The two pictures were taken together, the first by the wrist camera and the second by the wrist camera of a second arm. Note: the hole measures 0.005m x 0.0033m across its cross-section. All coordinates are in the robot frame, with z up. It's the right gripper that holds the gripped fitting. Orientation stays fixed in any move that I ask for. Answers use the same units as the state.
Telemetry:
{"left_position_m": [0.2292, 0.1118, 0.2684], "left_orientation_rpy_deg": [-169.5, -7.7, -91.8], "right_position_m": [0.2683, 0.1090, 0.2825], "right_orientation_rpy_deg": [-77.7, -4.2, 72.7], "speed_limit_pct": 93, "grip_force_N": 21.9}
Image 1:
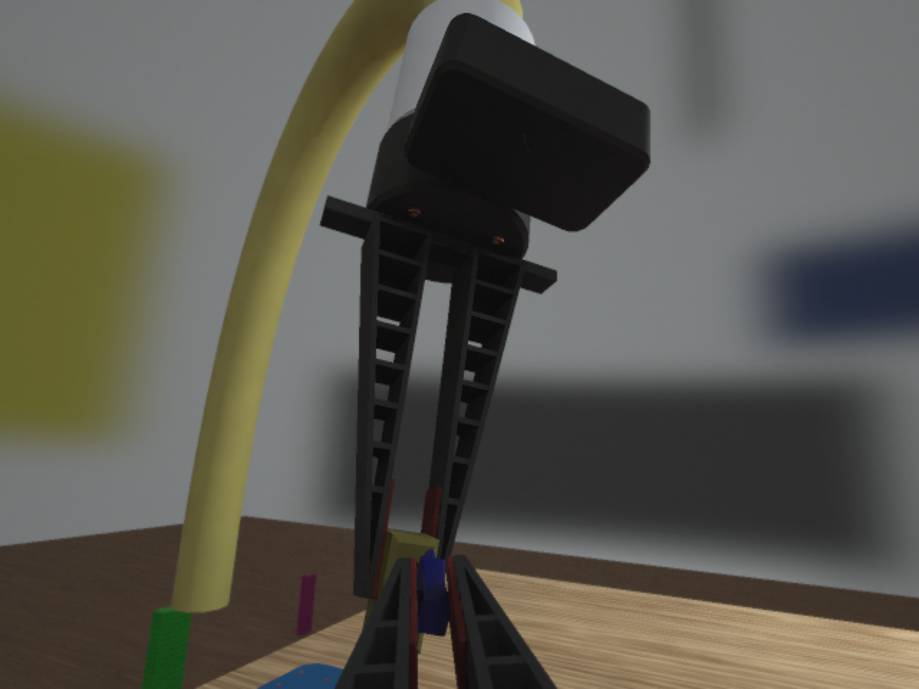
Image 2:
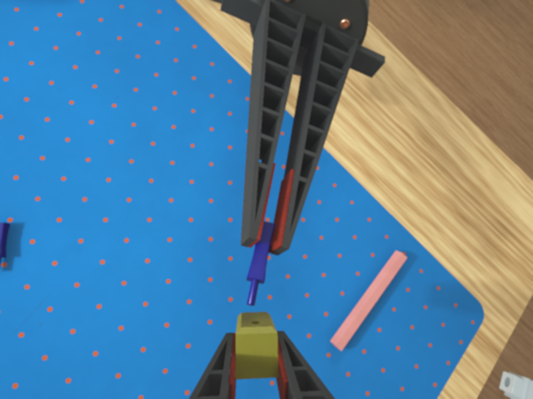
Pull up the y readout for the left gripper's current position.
0.1118 m
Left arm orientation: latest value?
[-169.5, -7.7, -91.8]
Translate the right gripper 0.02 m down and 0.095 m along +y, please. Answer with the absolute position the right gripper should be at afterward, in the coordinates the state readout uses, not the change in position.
[0.2683, 0.2040, 0.2625]
